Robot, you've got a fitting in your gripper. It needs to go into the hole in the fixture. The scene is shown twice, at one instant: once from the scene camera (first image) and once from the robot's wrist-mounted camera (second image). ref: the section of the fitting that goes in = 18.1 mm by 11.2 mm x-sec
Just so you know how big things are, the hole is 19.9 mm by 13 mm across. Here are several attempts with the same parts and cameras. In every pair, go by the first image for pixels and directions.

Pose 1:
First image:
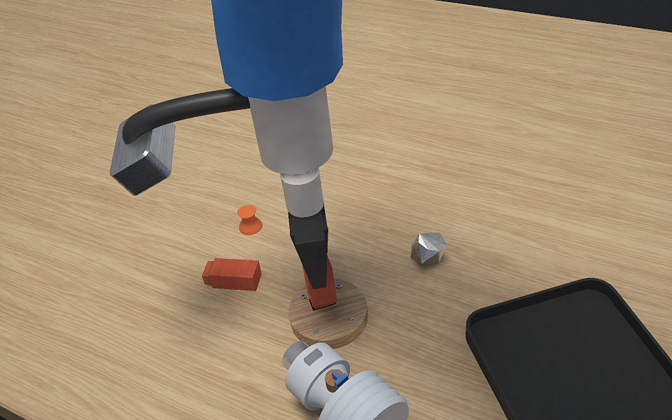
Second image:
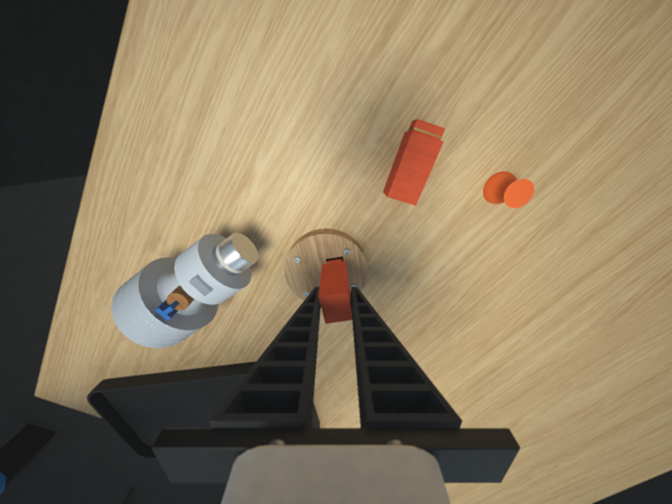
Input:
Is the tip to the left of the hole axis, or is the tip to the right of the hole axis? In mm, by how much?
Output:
Right, 0.5 mm
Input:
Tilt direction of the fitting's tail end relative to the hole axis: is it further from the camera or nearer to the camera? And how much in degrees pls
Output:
0°

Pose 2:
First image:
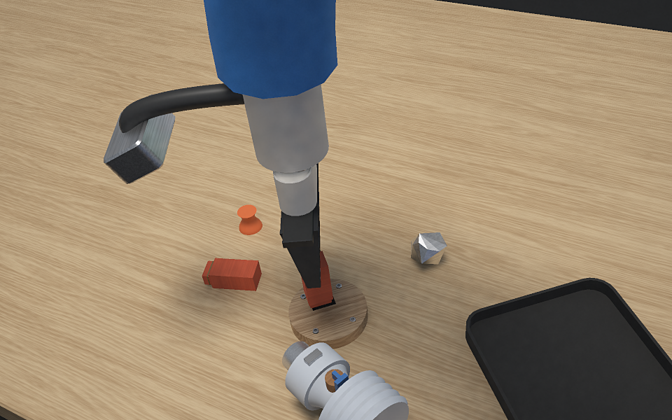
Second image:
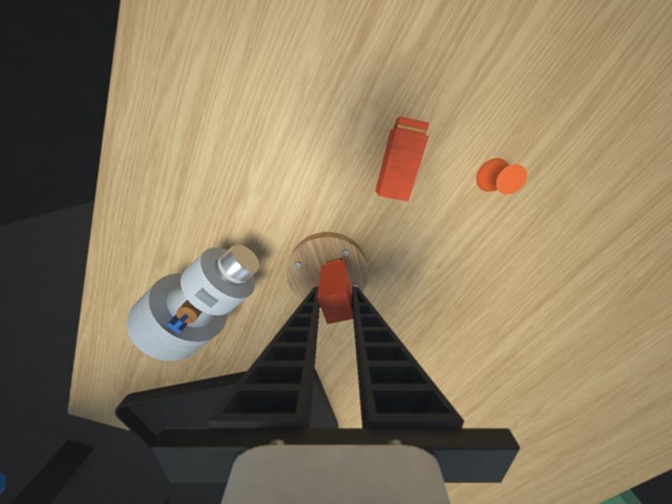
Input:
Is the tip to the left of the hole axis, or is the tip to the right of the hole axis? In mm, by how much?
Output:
Left, 2.3 mm
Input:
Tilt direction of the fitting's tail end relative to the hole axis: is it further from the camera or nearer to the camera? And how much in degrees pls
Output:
0°

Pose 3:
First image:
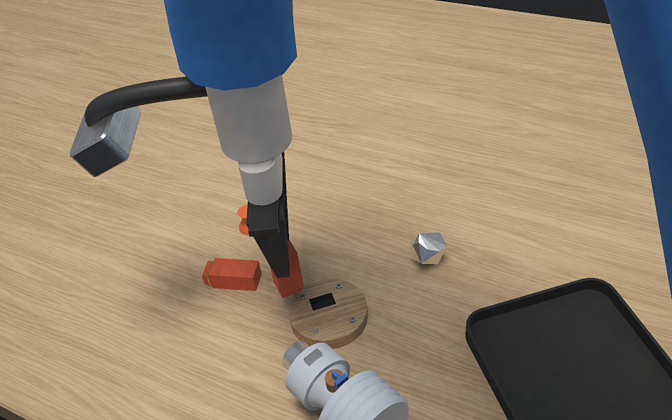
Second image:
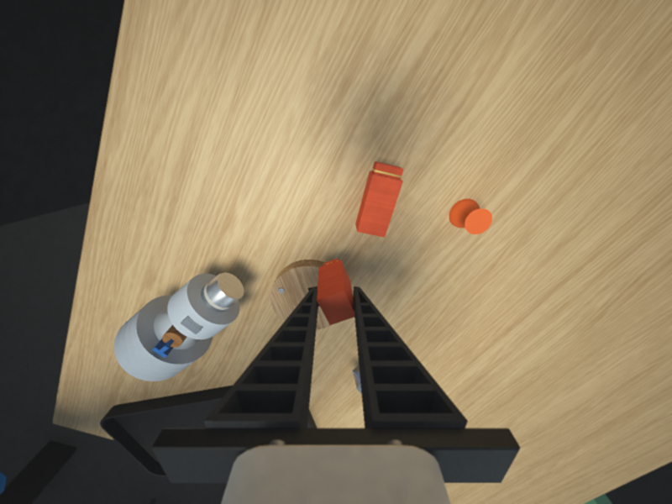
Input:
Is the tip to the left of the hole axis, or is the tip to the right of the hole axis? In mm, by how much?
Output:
Left, 24.6 mm
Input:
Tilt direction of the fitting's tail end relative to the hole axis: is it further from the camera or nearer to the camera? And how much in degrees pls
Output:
Further, 1°
